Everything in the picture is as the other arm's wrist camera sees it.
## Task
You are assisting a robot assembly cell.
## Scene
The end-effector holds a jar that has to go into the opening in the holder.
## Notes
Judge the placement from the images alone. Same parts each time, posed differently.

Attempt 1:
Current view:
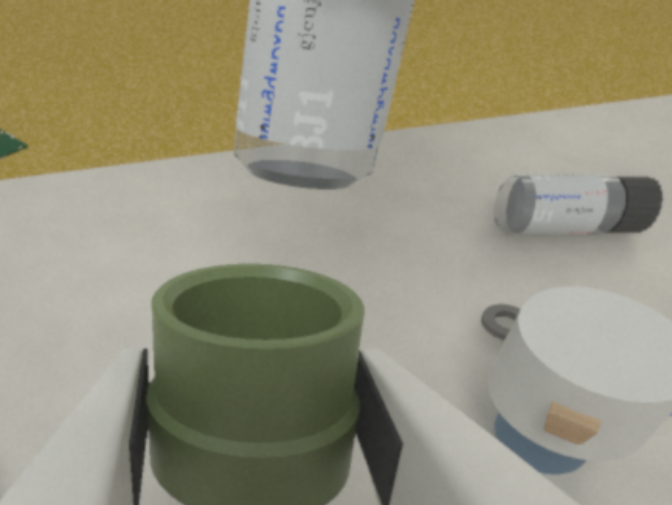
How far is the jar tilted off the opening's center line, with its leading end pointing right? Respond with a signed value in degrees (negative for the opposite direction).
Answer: -5

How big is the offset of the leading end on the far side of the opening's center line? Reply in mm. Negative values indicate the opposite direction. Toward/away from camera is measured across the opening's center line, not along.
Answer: 1.6
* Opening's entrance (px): (256,298)
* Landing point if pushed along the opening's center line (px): (290,296)

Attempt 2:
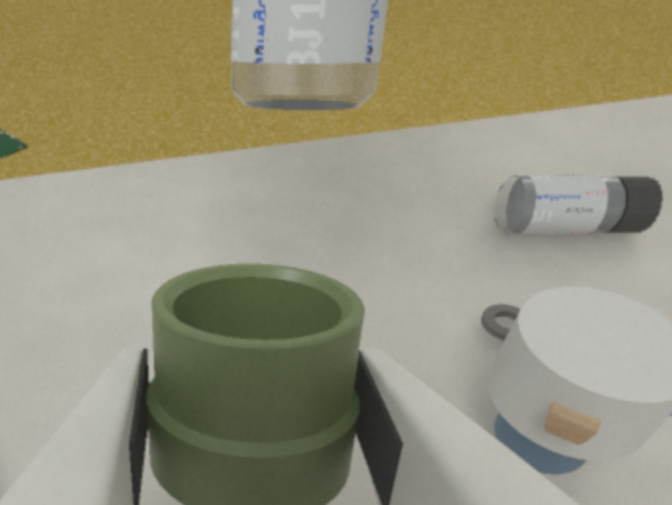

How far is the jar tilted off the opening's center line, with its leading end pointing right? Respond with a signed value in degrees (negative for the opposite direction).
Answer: 0

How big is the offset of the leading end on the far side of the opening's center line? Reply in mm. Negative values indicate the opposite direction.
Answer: 5.2
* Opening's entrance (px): (256,298)
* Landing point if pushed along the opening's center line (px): (287,288)

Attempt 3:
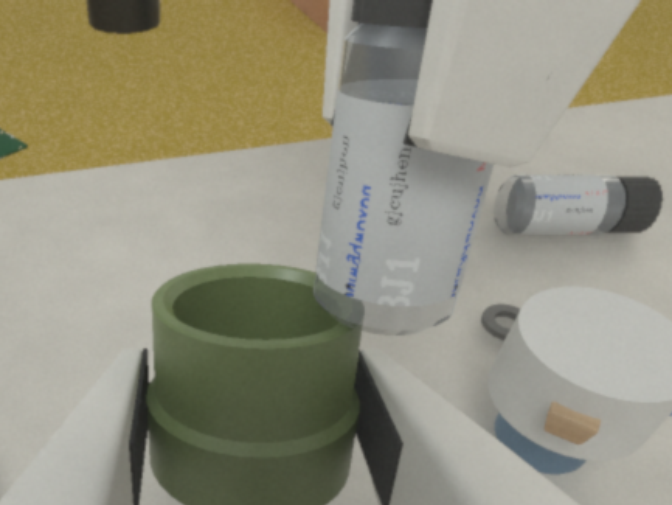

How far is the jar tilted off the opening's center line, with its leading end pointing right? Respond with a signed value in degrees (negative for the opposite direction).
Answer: -1

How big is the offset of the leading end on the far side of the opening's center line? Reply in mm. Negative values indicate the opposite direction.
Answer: -2.6
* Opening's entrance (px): (256,298)
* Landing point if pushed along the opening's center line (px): (379,314)

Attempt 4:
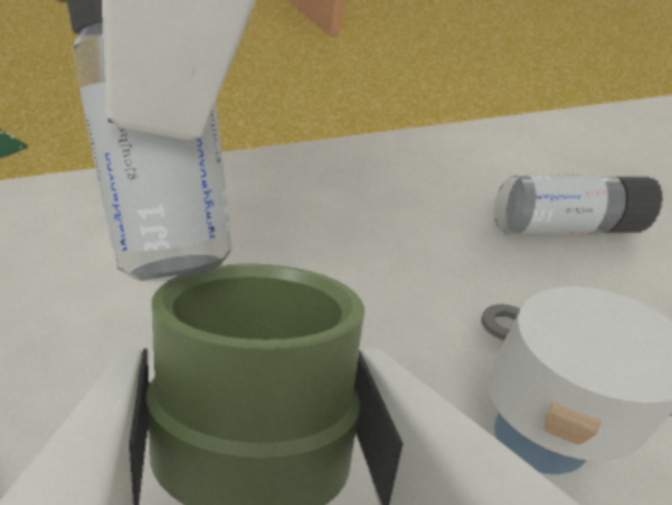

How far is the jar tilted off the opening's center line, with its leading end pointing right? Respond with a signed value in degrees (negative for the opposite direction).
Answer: 8

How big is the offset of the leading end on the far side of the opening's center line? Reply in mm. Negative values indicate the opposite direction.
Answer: 10.0
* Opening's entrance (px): (256,298)
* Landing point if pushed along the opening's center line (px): (176,275)

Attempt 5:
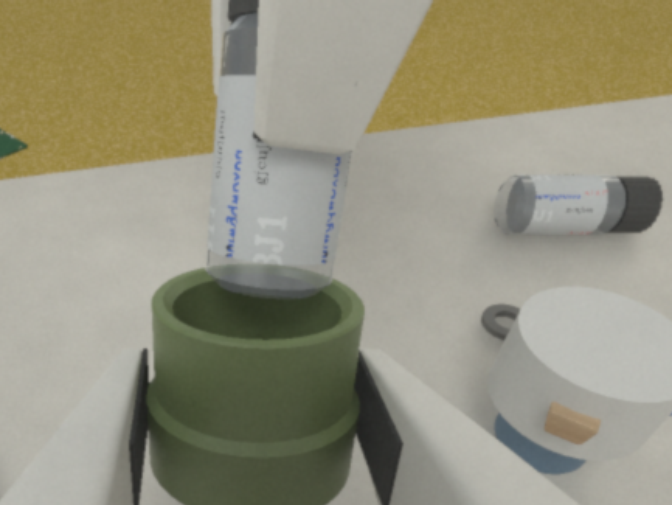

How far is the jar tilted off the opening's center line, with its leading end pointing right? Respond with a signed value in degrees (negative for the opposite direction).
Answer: -3

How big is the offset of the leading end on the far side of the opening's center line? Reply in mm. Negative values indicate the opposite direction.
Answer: 2.6
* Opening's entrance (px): (256,298)
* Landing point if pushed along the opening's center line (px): (266,292)

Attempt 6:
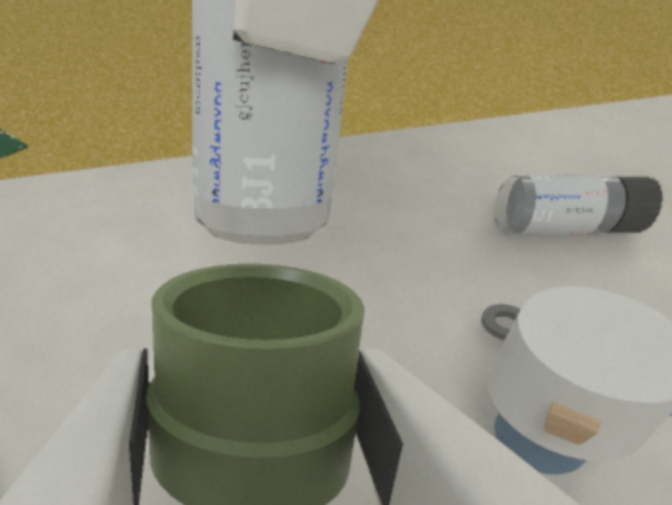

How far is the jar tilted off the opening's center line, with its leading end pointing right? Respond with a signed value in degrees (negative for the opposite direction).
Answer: 0

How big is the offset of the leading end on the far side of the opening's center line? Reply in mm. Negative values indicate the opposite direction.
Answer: 0.0
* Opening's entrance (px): (256,298)
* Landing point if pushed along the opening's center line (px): (256,298)

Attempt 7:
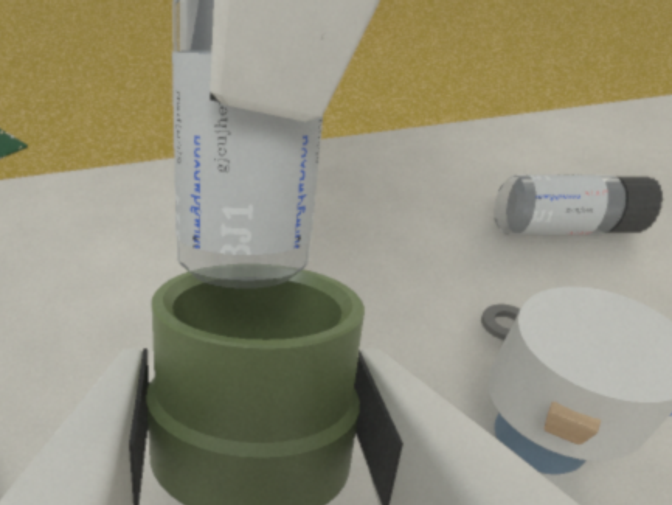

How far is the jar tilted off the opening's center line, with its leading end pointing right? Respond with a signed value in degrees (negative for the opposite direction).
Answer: 0

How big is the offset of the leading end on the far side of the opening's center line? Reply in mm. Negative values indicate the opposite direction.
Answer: -0.8
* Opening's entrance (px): (256,298)
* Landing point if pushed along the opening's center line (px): (240,299)

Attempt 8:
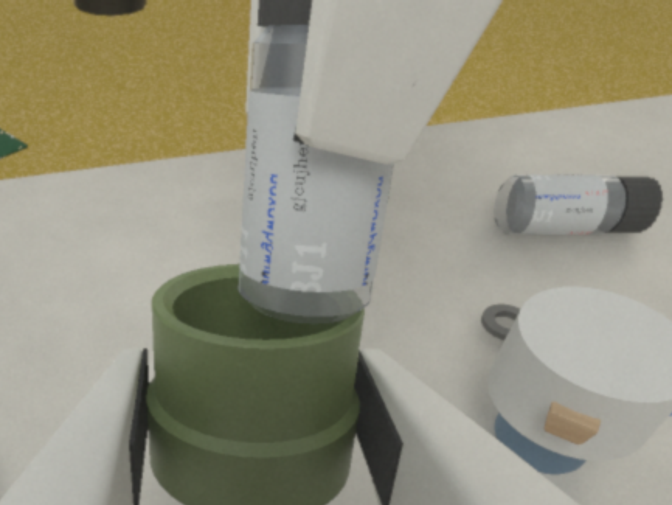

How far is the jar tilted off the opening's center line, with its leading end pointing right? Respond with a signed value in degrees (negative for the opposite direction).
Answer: -1

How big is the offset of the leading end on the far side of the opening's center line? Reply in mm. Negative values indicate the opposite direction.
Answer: -1.8
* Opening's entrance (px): (256,298)
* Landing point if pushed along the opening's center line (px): (302,304)
